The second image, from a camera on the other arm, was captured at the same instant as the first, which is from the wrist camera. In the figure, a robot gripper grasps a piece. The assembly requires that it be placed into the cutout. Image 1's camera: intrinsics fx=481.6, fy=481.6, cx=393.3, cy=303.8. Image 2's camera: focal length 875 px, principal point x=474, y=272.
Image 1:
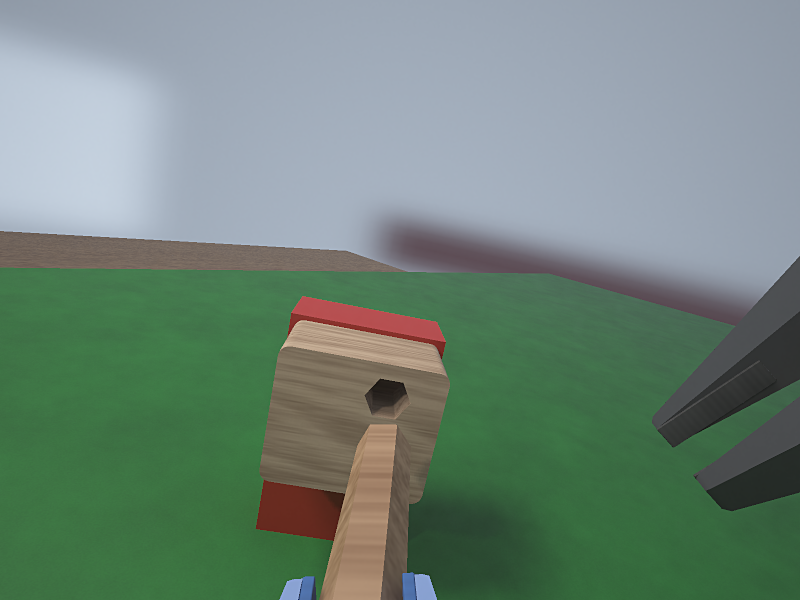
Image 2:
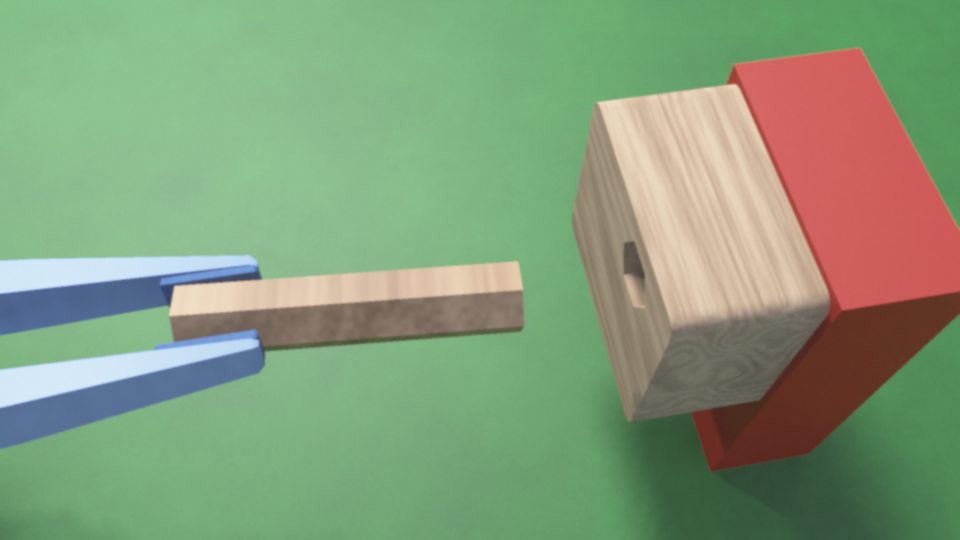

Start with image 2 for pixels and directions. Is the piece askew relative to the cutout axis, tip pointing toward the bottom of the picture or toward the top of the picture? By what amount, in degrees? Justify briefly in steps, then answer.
Tip at x=519, y=297
50 mm back along its center line: x=296, y=313
If it were straight, that would be at x=297, y=331
The difference has a component of 17.8 px toward the top of the picture
At about 4.52 px/mm, that's 17.8 / 4.52 = 3.9 mm
Its rear end leans asin(3.9 / 50) = 4° that way, so its tip points toward the bottom of the picture
Answer: Down, 4 degrees
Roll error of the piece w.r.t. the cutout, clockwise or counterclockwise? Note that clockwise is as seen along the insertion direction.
Counterclockwise
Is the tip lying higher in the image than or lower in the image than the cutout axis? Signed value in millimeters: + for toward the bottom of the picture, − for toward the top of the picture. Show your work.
Tip at x=519, y=297, cutout at x=633, y=274
Gap along the axis ≈ 25.8 mm
Pushed straight in, it lands at x=629, y=280
Its miss has a component of 4.8 px toward the bottom of the picture
Scale that way ≈ 4.42 px/mm
Offset = 4.8 / 4.42 = 1.1 mm
Answer: 1.1
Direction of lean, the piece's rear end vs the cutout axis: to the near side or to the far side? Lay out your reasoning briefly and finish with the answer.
Tip at x=519, y=297
50 mm back along its center line: x=296, y=313
If it were straight, that would be at x=297, y=331
The difference has a component of 1.0 px to the far side
At about 0.48 px/mm, that's 1.0 / 0.48 = 2.1 mm
Its rear end leans asin(2.1 / 50) = 2° that way, so its tip points to the near side
Answer: Far side
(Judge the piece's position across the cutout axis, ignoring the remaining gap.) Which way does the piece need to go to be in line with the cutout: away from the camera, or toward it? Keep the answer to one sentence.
It needs to go toward the camera.
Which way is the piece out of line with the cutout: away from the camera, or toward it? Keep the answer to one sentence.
It is out of line away from the camera.
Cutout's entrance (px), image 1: x=387, y=399
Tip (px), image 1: x=383, y=446
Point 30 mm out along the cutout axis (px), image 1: x=389, y=441
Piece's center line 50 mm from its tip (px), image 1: x=367, y=564
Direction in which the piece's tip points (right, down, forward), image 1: [0.05, -0.22, 0.97]
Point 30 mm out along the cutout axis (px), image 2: x=502, y=294
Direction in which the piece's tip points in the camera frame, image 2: [1.00, -0.07, 0.06]
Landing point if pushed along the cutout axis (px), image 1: x=382, y=409
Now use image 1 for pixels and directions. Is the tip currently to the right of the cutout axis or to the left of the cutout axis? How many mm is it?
Left, 1.9 mm
